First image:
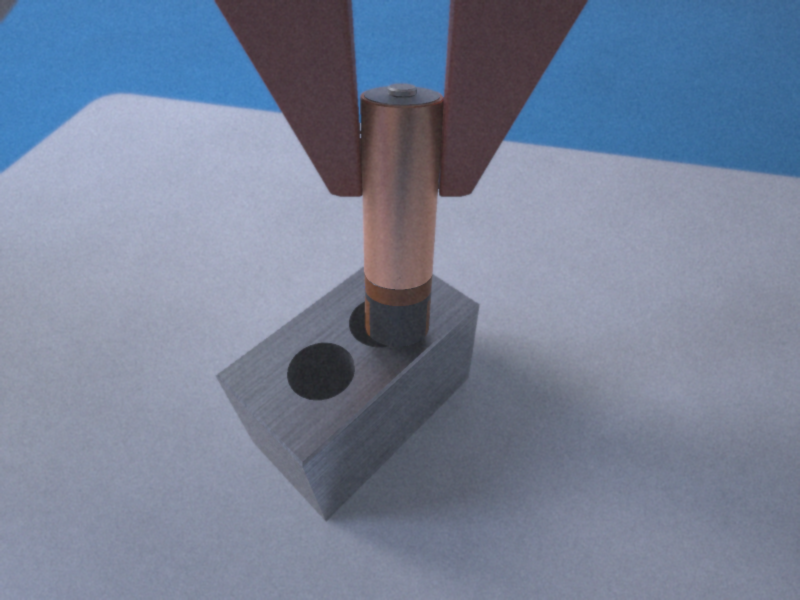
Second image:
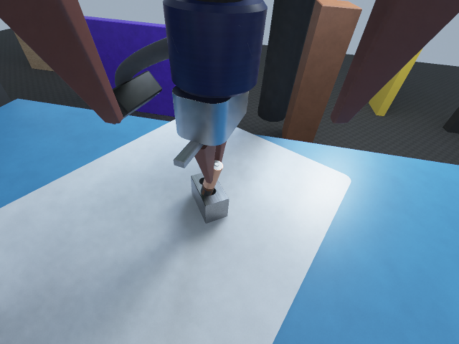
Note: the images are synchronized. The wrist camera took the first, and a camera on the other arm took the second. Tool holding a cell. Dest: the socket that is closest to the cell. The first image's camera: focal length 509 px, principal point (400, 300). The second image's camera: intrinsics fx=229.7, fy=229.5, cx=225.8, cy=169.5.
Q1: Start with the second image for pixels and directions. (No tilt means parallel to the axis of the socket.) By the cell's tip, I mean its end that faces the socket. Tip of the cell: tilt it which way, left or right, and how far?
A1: 12.4° to the right

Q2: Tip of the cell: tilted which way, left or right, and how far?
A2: 12.4° to the left

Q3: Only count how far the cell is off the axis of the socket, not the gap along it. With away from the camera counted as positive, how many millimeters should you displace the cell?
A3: 2.3 mm

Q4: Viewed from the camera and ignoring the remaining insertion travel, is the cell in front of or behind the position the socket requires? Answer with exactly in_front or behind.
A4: in_front

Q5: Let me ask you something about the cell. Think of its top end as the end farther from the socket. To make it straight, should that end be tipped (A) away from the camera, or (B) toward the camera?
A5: A

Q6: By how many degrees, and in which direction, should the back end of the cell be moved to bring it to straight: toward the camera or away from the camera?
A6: 8.6°, away from the camera

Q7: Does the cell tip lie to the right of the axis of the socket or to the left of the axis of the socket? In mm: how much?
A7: 4.5 mm left

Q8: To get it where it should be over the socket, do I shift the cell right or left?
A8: right

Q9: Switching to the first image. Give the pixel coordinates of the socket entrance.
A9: (380, 321)

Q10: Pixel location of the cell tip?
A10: (397, 327)

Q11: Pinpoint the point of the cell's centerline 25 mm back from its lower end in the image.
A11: (399, 227)

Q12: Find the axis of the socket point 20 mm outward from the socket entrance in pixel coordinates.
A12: (375, 260)

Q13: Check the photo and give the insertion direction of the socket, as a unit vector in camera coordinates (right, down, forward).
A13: [0.02, 0.65, 0.76]

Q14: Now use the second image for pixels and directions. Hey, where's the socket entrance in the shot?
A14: (210, 190)

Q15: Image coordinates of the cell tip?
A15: (206, 191)

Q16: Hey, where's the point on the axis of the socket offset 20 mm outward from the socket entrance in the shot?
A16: (210, 179)

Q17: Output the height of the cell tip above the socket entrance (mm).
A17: 1.8

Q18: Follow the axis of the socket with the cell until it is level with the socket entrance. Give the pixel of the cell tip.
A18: (206, 192)

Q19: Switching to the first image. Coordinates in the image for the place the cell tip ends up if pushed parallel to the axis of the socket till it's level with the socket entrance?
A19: (397, 332)

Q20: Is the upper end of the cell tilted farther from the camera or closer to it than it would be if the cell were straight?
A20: farther

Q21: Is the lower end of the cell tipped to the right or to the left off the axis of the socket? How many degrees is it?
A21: 3.4 degrees left

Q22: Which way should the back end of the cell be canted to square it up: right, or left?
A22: It should be canted left.
